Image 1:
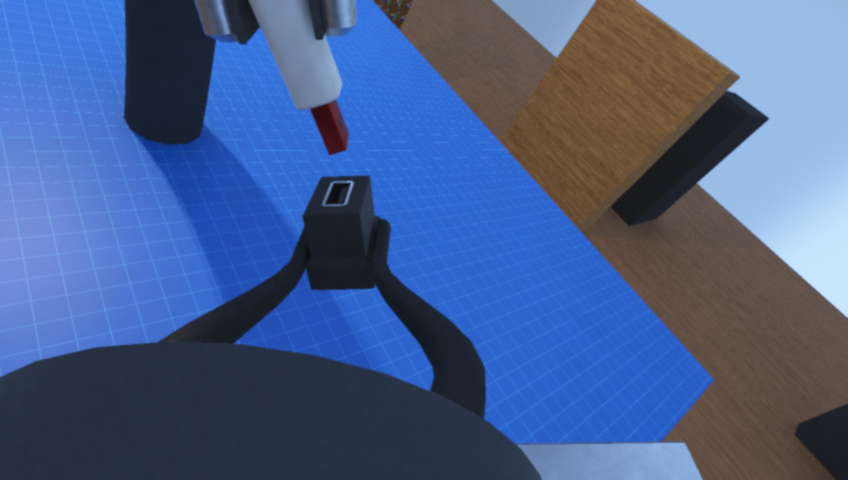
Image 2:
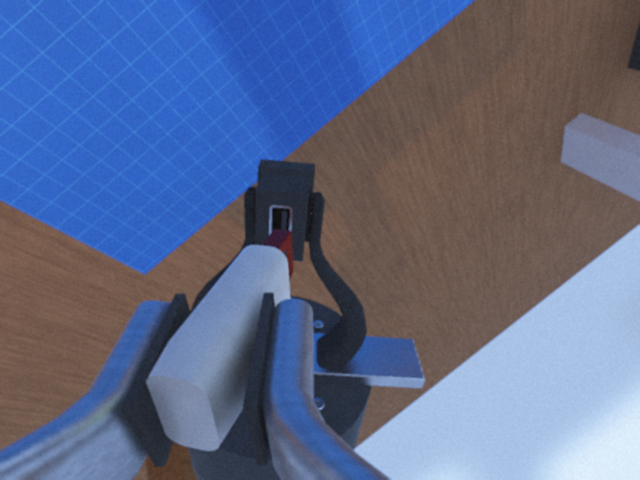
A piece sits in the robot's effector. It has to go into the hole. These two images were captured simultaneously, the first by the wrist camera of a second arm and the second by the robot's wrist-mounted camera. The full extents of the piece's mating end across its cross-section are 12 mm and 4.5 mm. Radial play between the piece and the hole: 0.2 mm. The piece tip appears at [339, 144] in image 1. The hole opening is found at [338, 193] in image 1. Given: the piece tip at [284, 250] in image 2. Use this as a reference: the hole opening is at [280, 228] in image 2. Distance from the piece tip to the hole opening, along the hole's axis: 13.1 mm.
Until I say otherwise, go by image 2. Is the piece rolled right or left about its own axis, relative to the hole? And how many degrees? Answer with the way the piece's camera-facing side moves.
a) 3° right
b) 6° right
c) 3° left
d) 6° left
d

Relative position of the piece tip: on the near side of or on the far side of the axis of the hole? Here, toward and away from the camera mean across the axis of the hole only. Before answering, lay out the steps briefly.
Image 2: tip at [284, 250], hole at [280, 228]
Image 1: tip at [339, 144], hole at [338, 193]
Let g be the gap along the axis, d the offset away from image 2's camera, and s the offset to the right in image 2
s ≈ 2.0 mm
In image 2 it looks 5.3 mm out along the axis: 0.47 g + 0.88 d - 0.02 s = 5.3
In image 1 it looks 11.8 mm out along the axis: 0.9 g - 0.42 d - 0.16 s = 11.8
Solving: g = 13.0 mm, d = -0.9 mm
Final answer: Near side

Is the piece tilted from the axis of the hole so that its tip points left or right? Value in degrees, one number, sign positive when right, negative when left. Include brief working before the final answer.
Tip at [284, 250]
30 mm back along its center line: [231, 337]
If it were straight, that would be at [269, 341]
The difference has a component of 38.4 px left
At about 5.81 px/mm, that's 38.4 / 5.81 = 6.6 mm
Its tail end leans asin(6.6 / 30) = 13° that way, so its tip points right
Final answer: 13

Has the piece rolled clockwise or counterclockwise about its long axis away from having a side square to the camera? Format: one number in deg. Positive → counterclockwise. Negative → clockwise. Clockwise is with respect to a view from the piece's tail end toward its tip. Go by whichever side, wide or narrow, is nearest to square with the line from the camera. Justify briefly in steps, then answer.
Across its tip, its midline runs from [275, 250] to [292, 251]
Square to the camera, that would run from [276, 246] to [291, 255]
So it's rolled about 30° counterclockwise
Final answer: 30
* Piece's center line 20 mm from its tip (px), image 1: [306, 61]
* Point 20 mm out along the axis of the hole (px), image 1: [326, 117]
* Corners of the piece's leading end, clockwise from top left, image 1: [332, 138], [349, 133], [347, 150], [328, 156]
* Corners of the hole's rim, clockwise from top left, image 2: [272, 207], [290, 208], [288, 247], [271, 246]
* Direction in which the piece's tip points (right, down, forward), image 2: [0.22, -0.47, 0.85]
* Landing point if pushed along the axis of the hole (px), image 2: [287, 226]
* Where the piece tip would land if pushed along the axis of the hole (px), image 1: [346, 191]
